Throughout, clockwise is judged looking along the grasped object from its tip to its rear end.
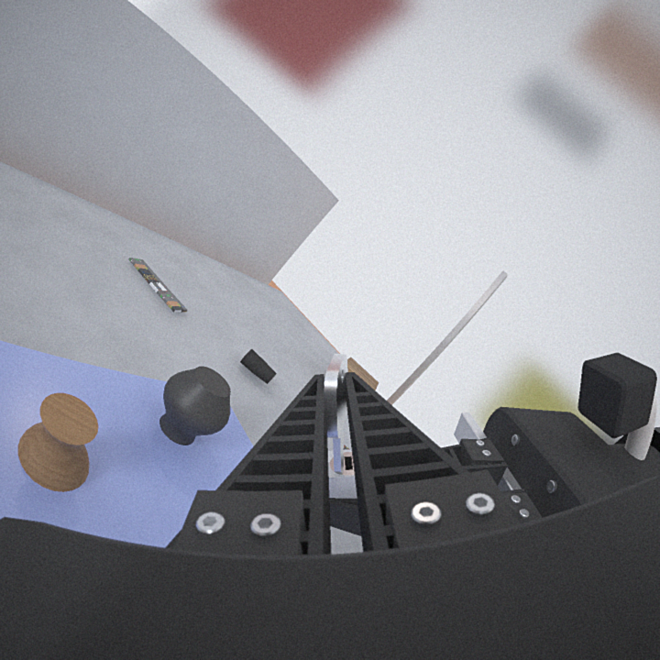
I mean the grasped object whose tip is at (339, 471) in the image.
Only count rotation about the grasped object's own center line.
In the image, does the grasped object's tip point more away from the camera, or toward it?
away
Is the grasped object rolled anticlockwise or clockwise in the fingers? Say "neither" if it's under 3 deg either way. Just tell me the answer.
anticlockwise
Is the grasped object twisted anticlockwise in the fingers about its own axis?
yes
